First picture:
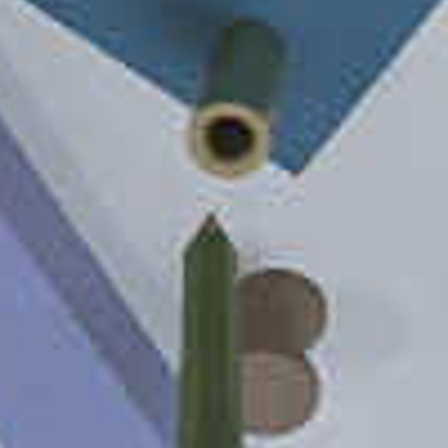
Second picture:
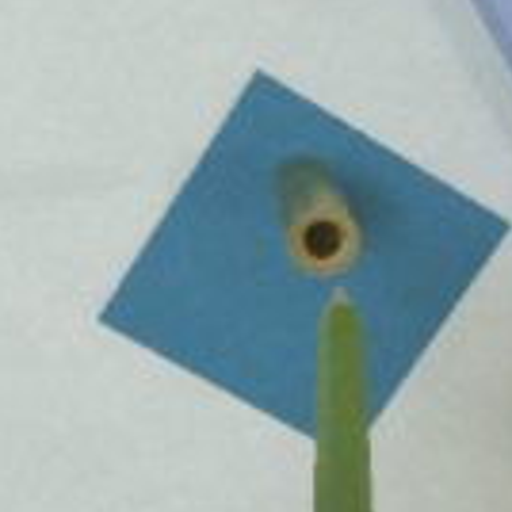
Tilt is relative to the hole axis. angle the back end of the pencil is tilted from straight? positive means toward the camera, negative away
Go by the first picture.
+5.3°
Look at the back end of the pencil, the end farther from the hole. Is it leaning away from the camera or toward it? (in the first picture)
Toward it
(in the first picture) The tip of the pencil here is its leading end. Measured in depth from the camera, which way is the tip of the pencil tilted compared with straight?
Away from the camera
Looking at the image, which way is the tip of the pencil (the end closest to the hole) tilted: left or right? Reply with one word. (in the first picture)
left
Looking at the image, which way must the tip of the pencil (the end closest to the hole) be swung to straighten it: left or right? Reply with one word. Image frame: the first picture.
right
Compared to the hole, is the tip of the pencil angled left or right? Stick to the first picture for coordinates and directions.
Left.
